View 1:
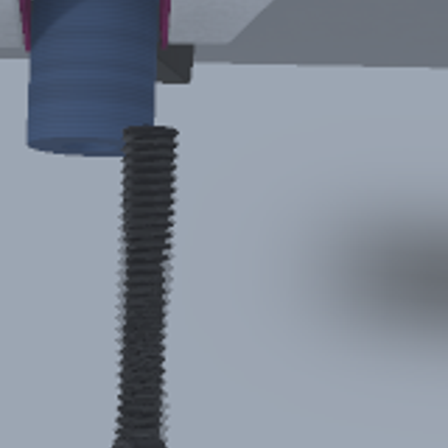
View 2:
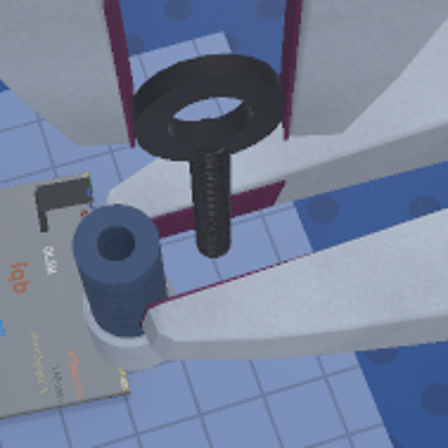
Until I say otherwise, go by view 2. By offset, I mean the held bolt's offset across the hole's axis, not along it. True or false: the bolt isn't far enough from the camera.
True
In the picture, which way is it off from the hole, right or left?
right
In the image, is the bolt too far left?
No
